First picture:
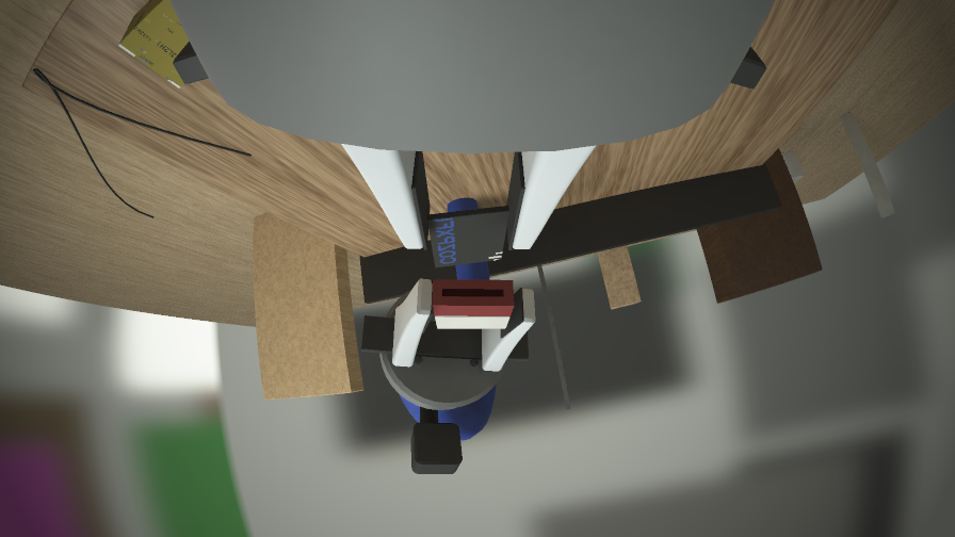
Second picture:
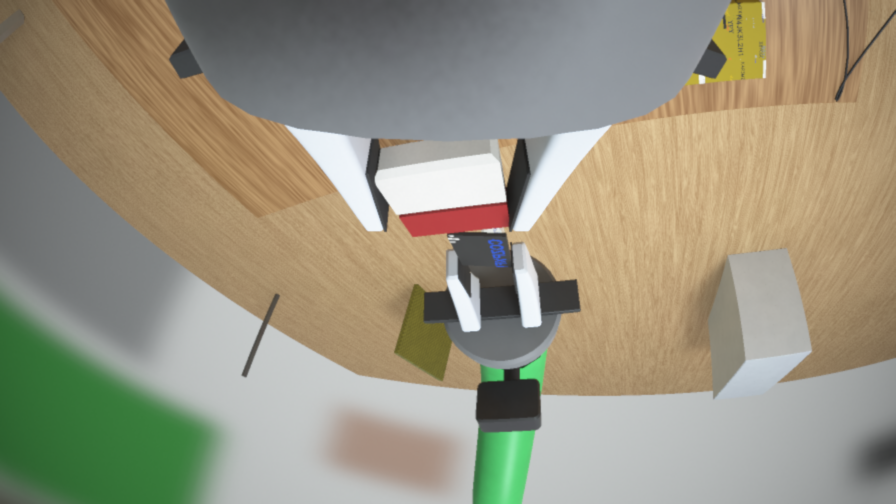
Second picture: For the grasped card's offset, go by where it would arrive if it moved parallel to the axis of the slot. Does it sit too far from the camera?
Yes.
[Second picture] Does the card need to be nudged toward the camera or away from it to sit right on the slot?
Toward it
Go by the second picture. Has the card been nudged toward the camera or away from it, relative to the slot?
Away from it
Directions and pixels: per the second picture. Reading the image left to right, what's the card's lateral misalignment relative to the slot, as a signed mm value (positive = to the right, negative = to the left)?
+3 mm
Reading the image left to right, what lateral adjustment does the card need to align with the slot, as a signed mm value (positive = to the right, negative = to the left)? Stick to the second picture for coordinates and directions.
-3 mm
